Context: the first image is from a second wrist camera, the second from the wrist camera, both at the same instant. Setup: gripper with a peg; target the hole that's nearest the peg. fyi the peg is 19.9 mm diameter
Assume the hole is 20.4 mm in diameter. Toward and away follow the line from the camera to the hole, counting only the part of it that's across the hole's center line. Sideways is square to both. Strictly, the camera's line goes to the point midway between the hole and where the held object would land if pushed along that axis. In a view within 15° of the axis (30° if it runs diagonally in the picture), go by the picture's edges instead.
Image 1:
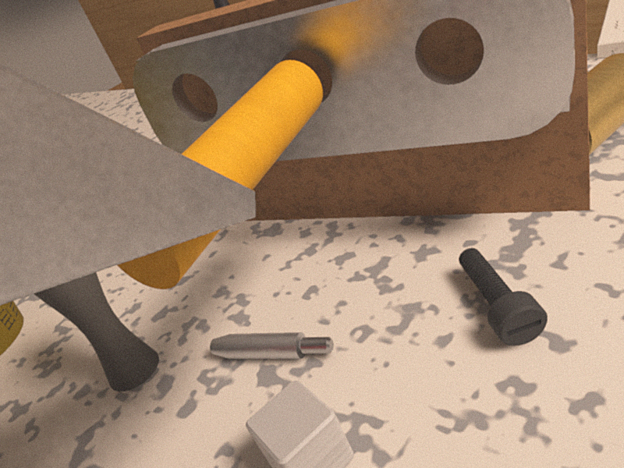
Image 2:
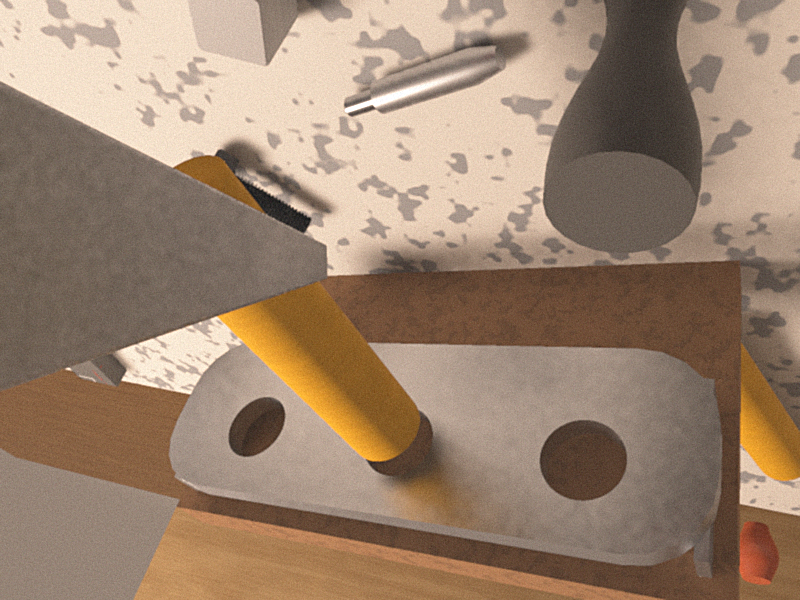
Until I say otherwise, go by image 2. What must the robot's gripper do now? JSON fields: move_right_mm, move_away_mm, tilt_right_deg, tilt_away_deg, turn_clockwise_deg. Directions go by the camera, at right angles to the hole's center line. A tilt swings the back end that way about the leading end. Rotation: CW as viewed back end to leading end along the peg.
{"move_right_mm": 0.0, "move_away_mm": 0.0, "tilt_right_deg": 0, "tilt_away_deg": 0, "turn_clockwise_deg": 0}
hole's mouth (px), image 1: (304, 78)
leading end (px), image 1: (295, 89)
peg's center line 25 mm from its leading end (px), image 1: (262, 124)
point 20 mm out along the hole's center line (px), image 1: (281, 104)
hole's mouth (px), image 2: (397, 440)
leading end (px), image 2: (384, 425)
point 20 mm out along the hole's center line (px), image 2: (366, 405)
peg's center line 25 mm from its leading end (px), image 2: (341, 377)
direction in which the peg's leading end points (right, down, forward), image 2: [0.39, 0.59, 0.71]
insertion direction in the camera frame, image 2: [0.39, 0.59, 0.71]
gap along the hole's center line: 9 mm
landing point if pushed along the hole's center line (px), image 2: (397, 440)
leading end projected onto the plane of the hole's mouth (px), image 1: (304, 78)
